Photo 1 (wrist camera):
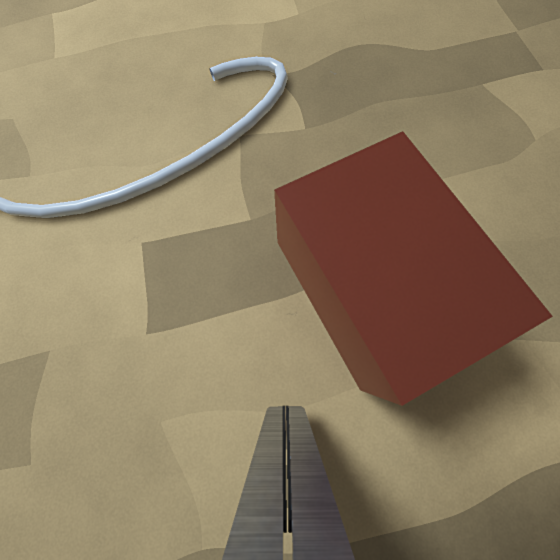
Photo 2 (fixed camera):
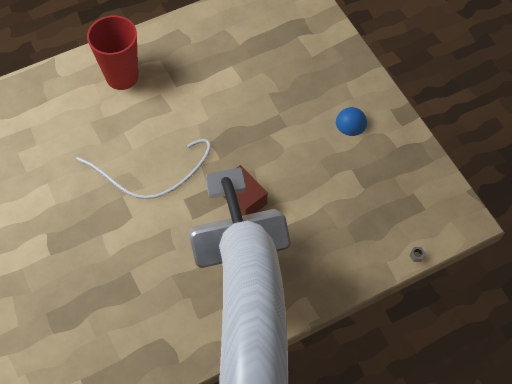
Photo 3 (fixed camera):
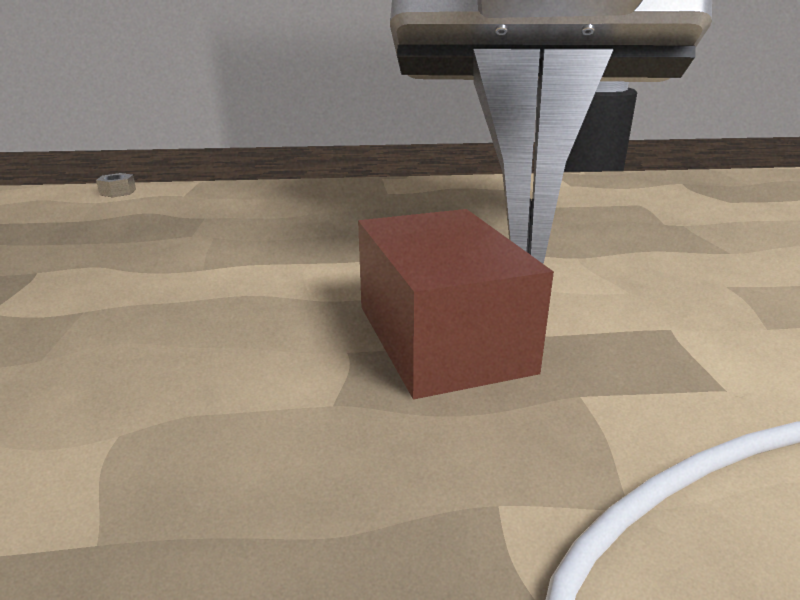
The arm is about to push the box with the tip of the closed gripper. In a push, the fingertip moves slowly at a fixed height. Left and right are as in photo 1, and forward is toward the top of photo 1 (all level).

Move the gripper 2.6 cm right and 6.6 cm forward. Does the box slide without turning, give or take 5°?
No
